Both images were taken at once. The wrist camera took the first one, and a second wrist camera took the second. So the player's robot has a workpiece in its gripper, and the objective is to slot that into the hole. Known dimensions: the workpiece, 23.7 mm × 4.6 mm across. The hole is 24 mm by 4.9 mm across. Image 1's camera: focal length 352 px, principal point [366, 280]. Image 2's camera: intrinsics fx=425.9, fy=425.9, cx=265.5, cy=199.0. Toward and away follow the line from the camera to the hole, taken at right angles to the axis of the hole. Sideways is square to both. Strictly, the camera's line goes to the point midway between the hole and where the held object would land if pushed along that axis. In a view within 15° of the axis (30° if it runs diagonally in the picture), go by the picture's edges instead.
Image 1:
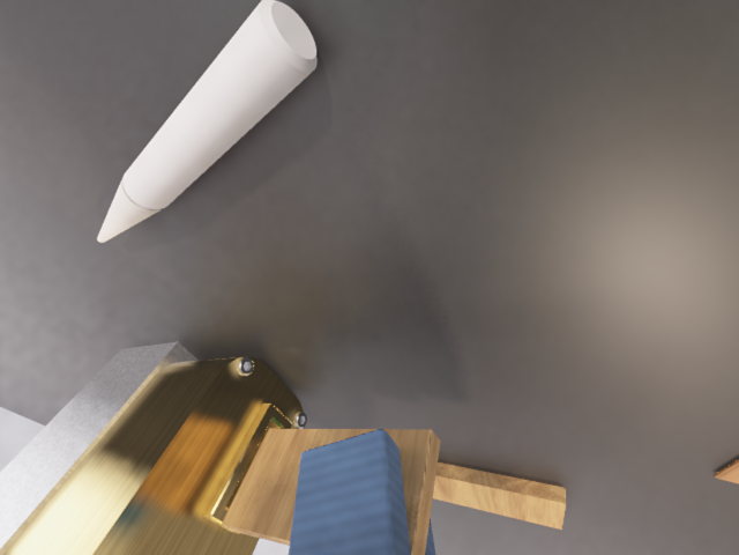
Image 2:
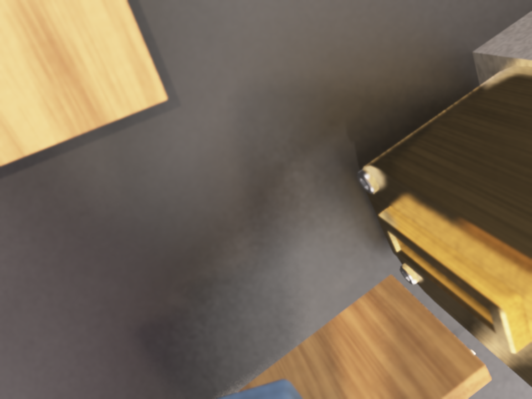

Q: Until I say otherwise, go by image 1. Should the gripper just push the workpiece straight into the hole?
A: No. Swing the workpiece's rear end 2.2° down in the image and 3.0° away from the camera, pivoting on its leading end. Move the workpiece 3.0 mm up in the image and 4.9 mm away from the camera. Then slide it straight in.
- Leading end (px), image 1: [252, 476]
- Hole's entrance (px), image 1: [257, 463]
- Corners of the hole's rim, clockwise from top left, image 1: [272, 419], [282, 428], [239, 514], [227, 507]
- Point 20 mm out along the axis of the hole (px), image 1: [310, 472]
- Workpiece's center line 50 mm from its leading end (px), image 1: [424, 496]
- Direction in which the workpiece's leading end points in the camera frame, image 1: [-0.81, 0.22, 0.54]
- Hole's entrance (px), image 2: [435, 276]
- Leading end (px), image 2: [435, 320]
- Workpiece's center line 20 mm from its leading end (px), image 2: [343, 391]
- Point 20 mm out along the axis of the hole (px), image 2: [344, 343]
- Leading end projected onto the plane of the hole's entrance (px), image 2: [458, 303]
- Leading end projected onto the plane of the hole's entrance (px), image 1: [240, 473]

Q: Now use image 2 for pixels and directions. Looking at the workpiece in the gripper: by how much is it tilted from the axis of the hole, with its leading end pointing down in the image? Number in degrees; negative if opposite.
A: -1.1

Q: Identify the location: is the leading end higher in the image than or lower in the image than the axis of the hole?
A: Lower

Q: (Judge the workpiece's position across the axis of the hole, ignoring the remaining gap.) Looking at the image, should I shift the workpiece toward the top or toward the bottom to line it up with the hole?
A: Shift it toward the top of the image.
